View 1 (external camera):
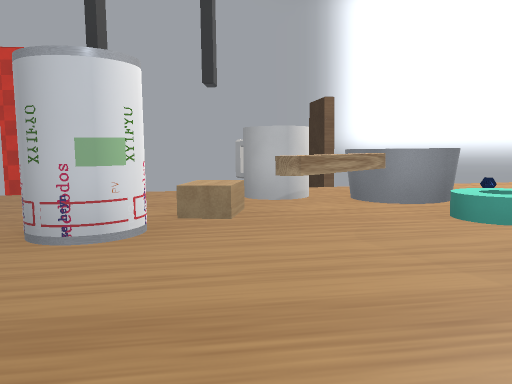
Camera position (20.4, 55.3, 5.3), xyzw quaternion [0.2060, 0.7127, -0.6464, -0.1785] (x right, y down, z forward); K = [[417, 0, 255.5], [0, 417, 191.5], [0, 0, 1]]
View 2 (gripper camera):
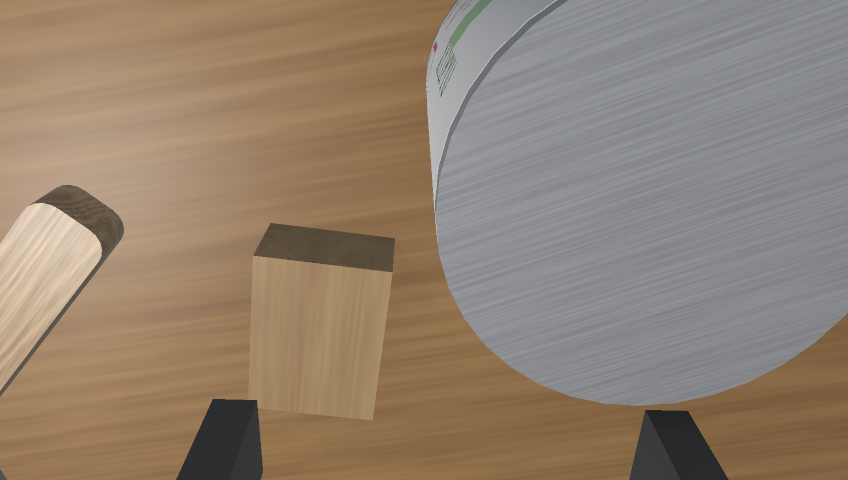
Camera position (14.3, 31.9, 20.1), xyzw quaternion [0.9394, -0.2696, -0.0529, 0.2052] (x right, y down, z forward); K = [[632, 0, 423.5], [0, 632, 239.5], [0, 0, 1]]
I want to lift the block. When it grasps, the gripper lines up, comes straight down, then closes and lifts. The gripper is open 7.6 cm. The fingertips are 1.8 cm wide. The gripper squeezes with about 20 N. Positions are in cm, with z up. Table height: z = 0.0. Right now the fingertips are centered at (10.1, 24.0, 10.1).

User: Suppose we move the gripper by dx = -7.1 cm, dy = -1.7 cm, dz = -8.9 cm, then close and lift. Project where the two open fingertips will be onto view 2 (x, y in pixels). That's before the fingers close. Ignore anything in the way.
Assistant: (190, 374) and (399, 380)

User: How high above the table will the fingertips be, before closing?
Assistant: 1.1 cm

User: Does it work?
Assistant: Yes

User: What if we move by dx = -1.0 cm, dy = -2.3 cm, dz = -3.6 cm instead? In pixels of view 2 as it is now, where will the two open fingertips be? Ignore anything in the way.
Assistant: (316, 413) and (595, 420)

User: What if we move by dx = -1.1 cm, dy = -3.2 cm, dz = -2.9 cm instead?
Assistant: (327, 454) and (612, 461)

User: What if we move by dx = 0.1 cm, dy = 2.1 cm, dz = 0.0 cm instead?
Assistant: (195, 356) and (594, 367)

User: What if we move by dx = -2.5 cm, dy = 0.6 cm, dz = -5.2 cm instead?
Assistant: (217, 329) and (486, 336)
